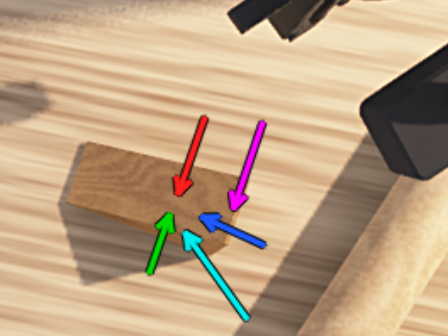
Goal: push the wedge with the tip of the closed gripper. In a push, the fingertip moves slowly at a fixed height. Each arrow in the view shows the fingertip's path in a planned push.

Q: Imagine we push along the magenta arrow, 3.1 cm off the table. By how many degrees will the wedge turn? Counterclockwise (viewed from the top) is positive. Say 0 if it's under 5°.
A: -27
